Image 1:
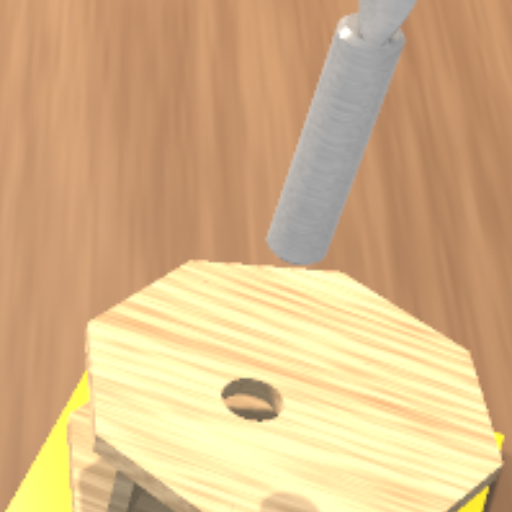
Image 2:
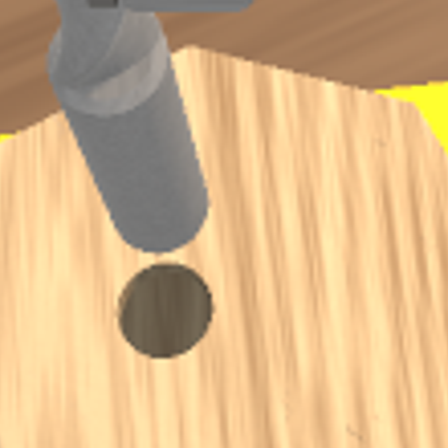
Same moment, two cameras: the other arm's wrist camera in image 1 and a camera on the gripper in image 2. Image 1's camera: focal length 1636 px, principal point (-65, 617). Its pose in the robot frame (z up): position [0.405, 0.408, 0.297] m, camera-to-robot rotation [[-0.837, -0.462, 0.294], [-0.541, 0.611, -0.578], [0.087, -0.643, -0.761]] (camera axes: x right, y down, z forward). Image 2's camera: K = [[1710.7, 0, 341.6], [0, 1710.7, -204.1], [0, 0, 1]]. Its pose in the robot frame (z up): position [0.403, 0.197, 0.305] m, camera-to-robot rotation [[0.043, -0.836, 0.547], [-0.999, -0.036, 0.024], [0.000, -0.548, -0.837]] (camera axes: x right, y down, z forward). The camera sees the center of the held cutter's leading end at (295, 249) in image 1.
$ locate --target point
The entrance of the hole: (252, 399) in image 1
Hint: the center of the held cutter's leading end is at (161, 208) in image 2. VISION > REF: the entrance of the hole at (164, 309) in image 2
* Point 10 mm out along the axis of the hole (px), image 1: (268, 349)
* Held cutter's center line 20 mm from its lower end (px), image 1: (337, 128)
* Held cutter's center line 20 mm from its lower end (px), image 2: (132, 127)
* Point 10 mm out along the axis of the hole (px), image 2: (155, 278)
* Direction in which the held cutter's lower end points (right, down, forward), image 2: [0.02, 0.52, 0.85]
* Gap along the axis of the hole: 26 mm
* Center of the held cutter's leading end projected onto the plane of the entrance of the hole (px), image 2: (184, 298)
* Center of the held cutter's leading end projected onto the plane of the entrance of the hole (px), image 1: (251, 389)
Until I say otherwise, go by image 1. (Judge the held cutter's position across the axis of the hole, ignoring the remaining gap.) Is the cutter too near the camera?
No
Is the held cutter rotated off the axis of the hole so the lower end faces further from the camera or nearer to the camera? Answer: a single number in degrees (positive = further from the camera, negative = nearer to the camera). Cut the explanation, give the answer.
2
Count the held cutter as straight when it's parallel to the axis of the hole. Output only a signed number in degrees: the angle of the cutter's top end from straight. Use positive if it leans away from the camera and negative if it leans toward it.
-2
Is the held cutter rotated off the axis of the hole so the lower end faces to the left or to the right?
Left
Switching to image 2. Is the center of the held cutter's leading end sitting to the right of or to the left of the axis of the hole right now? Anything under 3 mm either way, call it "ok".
ok
